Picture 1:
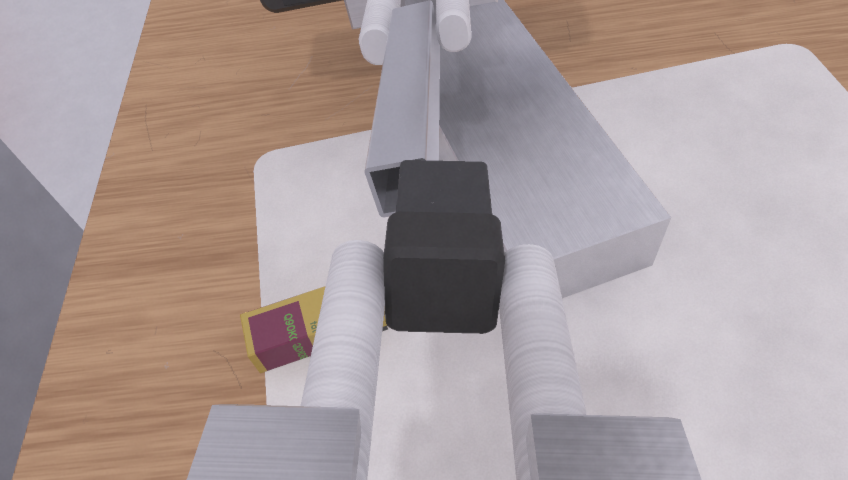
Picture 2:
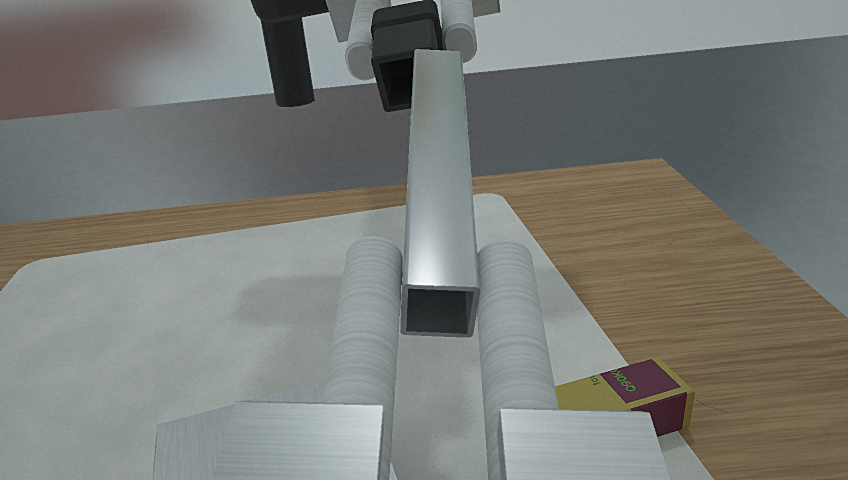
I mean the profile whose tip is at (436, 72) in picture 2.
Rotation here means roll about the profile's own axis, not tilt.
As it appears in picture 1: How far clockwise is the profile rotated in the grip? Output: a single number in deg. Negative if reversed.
-2.0
